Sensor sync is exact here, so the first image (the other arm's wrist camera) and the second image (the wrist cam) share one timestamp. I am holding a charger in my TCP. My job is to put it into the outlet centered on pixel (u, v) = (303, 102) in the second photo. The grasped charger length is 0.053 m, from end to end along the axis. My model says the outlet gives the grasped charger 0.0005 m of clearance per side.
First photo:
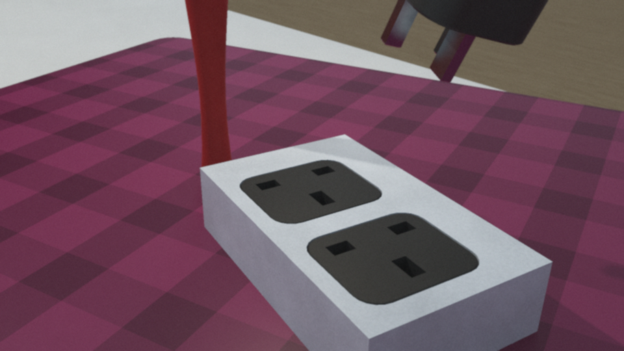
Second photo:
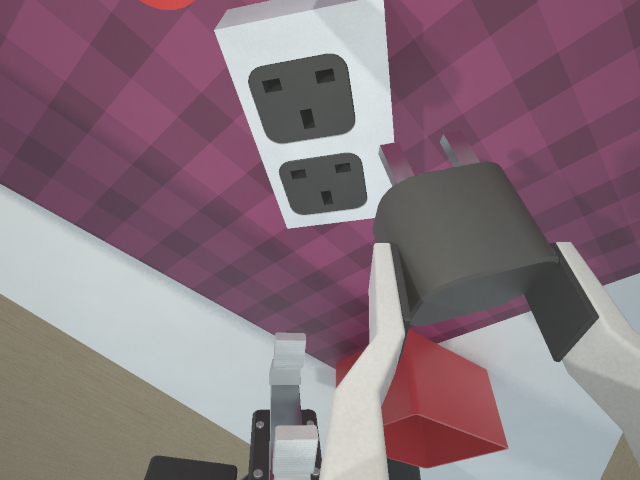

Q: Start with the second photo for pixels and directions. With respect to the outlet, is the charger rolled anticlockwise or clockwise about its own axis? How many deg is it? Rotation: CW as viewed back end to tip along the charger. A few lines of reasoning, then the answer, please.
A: Across its tip, its midline runs from [374, 167] to [449, 153]
Matched to the outlet, that would run from [374, 172] to [451, 148]
So it's rolled about 11° clockwise
Answer: clockwise, 11°
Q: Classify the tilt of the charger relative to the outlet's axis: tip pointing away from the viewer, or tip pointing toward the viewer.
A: toward
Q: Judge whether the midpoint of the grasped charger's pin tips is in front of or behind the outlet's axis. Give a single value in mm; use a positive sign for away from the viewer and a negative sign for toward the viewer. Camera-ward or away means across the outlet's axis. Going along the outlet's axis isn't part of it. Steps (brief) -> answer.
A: The second photo: tip at [412, 160], outlet at [303, 102]
The first photo: tip at [429, 64], outlet at [310, 188]
Let g be the gap along the axis, d the offset away from the second photo's camera, and s the offset to the right in the second photo
s ≈ 40.6 mm
In the second photo it looks 12.6 mm out along the axis: 0.45 g + 0.86 d - 0.23 s = 12.6
In the first photo it looks 41.3 mm out along the axis: 0.88 g - 0.42 d + 0.2 s = 41.3
Solving: g = 39.9 mm, d = 4.6 mm
Answer: 4.6
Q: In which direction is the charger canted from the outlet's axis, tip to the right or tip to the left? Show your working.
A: Tip at [412, 160]
50 mm back along its center line: [475, 288]
If it were straight, that would be at [437, 270]
The difference has a component of 47.3 px to the right
At about 3.71 px/mm, that's 47.3 / 3.71 = 12.7 mm
Its back end leans asin(12.7 / 50) = 15° that way, so its tip points to the left
Answer: left
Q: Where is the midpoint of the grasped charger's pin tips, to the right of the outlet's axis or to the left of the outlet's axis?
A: right
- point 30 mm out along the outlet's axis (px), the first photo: [311, 104]
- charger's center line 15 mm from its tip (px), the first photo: [450, 23]
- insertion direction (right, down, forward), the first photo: [-0.01, 0.89, 0.45]
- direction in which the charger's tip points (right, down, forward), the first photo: [-0.35, 0.77, 0.53]
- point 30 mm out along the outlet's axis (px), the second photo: [298, 141]
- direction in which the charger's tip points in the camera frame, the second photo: [-0.26, -0.84, 0.48]
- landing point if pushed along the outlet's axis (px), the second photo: [400, 106]
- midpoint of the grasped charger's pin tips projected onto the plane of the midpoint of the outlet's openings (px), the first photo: [418, 172]
